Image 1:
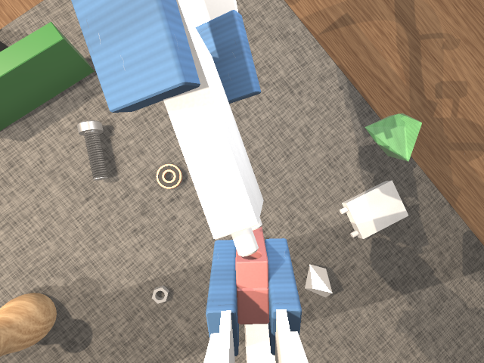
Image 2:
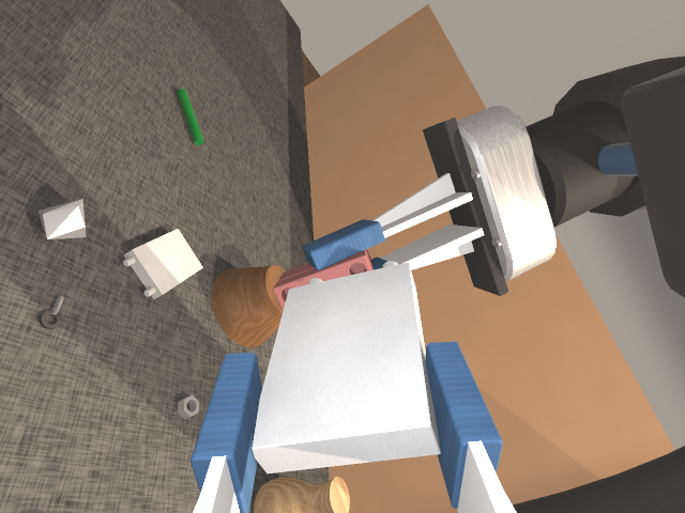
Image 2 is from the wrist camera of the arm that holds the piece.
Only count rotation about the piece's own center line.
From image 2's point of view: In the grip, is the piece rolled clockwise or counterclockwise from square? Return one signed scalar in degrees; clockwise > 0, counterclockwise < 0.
-16
